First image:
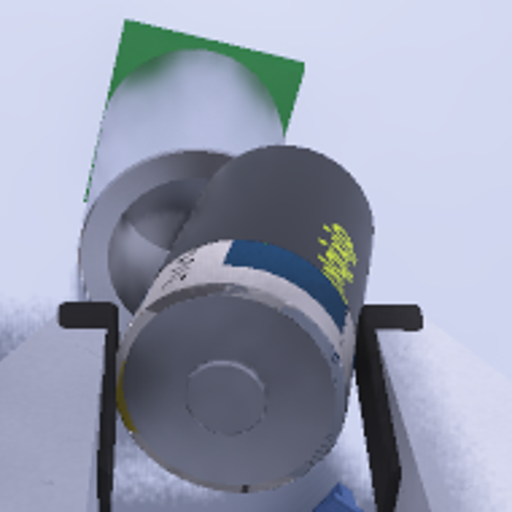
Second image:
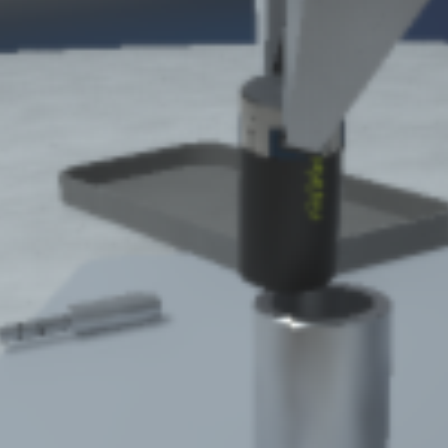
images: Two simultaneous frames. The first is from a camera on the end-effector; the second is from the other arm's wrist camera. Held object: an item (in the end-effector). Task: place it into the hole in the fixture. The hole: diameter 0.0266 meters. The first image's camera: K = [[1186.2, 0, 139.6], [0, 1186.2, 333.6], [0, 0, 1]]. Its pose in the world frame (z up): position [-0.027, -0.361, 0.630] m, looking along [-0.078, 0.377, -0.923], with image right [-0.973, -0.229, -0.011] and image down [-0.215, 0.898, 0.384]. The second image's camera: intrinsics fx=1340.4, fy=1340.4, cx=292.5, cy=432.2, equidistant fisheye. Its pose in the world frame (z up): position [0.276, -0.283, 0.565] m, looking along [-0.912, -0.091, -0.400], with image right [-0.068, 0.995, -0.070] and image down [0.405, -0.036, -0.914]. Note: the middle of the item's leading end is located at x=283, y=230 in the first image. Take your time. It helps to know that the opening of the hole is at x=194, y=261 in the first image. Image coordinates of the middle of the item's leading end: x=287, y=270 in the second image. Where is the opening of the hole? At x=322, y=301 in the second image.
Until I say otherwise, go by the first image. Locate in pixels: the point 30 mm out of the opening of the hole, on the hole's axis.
x=197, y=352

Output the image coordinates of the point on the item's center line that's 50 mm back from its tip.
x=227, y=393

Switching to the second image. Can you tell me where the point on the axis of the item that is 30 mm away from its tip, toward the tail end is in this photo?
x=290, y=164

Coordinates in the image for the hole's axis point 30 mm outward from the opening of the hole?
x=324, y=186

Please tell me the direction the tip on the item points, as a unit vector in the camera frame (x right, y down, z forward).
[-0.03, 0.81, 0.58]

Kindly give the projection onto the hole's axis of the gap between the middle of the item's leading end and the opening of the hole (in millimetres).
4.9 mm

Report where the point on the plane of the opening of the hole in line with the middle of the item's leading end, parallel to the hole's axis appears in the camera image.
x=287, y=287

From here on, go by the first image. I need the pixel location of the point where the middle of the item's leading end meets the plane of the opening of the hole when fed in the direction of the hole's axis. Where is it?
x=280, y=218

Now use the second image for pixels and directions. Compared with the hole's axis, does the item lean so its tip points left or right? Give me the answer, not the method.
left

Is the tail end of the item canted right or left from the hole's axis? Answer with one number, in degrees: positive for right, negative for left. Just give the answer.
+2

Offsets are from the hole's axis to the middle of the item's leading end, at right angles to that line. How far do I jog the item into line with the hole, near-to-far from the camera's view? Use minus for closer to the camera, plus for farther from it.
-11.3 mm

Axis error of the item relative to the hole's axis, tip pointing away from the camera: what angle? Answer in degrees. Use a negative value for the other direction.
+11

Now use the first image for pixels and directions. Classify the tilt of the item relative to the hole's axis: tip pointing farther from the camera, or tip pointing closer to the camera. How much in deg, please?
farther, 2°

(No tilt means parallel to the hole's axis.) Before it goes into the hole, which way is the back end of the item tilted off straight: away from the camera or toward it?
The back end is tilted 2° toward the camera.
